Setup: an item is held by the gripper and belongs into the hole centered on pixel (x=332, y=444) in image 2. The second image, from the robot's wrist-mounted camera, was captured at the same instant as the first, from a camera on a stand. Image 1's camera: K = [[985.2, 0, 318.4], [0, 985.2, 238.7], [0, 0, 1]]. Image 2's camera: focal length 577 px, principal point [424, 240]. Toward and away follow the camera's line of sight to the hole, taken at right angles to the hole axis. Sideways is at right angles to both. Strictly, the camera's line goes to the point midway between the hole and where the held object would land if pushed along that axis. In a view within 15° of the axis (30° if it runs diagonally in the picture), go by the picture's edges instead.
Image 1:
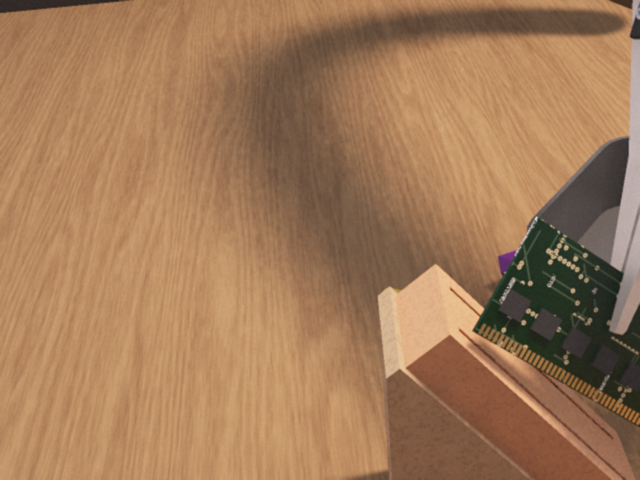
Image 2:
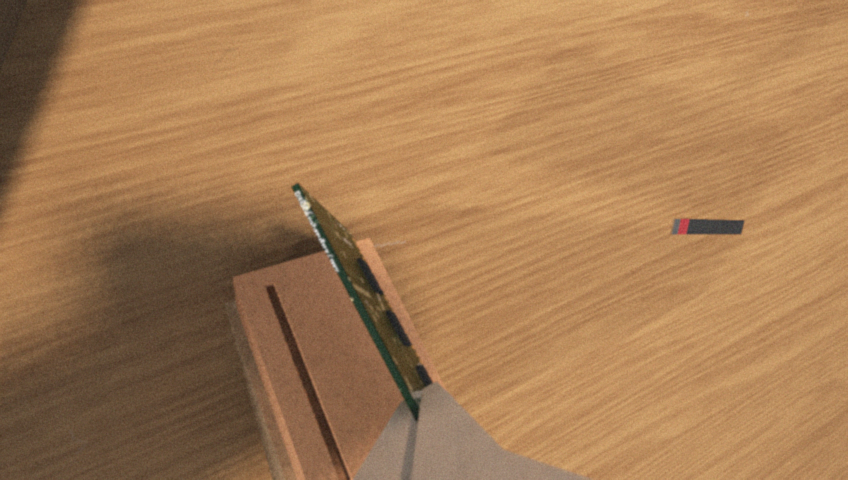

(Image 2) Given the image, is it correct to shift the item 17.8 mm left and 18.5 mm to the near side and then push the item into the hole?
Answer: No. Swing the item's rear end 8° right and 28° to the far side, pivoting on its leading end. Turn it 4° clockwise, as seen from its rear end. Then make that move, and guide it straight in.
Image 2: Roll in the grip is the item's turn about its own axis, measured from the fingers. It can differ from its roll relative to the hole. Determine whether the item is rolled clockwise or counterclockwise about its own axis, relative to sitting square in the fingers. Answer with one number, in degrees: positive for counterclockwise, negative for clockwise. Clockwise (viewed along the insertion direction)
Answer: 1
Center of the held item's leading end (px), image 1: [577, 391]
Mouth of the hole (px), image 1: [536, 367]
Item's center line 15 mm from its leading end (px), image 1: [599, 352]
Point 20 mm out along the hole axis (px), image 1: [580, 335]
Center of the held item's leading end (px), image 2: [436, 394]
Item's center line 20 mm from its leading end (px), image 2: [425, 397]
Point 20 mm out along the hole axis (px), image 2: [338, 419]
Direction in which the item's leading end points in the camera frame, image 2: [0.13, 0.23, 0.97]
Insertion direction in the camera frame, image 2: [-0.20, 0.56, 0.80]
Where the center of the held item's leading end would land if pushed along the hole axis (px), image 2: [426, 410]
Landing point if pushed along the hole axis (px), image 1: [548, 411]
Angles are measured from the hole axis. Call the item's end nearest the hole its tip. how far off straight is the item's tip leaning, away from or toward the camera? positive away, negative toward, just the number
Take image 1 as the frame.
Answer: -15°
